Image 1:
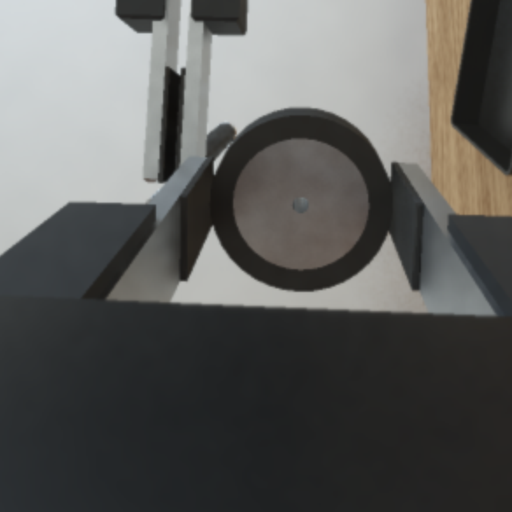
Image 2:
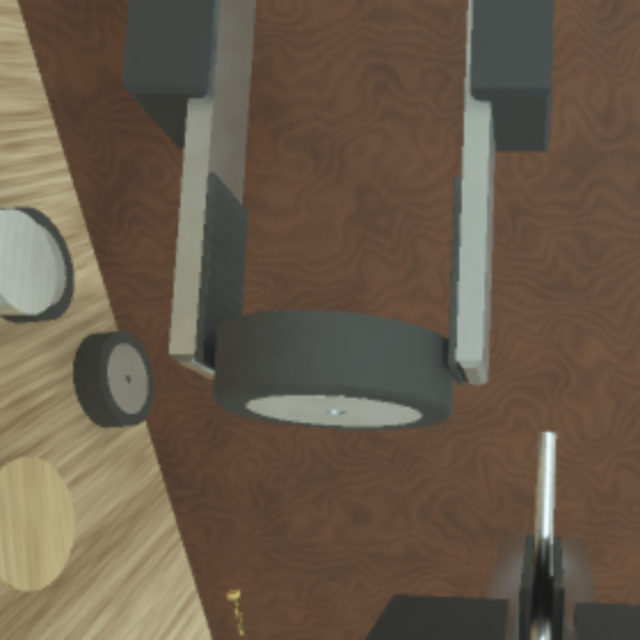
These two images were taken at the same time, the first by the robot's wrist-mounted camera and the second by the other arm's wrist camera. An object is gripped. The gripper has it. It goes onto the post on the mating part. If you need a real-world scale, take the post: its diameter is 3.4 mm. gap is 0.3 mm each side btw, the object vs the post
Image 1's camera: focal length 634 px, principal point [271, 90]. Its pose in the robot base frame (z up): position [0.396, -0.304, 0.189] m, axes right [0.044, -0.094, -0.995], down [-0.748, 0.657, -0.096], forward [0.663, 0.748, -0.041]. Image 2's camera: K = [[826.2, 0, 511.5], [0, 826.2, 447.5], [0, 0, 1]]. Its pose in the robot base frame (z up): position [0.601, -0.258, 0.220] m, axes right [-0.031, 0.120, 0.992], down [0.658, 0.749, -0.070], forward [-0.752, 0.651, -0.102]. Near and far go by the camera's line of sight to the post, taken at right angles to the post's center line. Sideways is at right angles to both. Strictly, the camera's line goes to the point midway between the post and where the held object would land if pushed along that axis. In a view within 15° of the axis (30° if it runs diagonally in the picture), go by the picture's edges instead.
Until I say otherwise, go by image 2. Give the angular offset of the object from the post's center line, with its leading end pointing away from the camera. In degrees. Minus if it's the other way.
-3

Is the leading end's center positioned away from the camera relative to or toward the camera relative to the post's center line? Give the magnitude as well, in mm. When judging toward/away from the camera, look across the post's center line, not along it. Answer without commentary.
Toward, 1.2 mm

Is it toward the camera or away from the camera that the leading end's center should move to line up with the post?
Away
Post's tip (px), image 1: [151, 204]
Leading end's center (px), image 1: [301, 189]
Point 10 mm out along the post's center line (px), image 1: [141, 214]
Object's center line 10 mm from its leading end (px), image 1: [300, 201]
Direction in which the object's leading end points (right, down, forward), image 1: [0.05, -0.13, 0.99]
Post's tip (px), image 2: [547, 433]
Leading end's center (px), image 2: [335, 412]
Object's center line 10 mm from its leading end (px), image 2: [338, 359]
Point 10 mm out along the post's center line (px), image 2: [548, 380]
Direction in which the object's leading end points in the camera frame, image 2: [-0.03, 0.99, -0.13]
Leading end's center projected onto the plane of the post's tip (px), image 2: [335, 423]
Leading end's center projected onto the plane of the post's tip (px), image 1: [301, 188]

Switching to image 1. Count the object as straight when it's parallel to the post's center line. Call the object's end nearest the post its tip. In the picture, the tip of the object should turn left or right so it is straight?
right

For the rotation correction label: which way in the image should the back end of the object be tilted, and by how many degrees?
Left, 2°

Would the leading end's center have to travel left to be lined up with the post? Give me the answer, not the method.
Yes

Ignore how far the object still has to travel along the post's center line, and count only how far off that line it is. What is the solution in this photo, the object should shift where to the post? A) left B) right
A
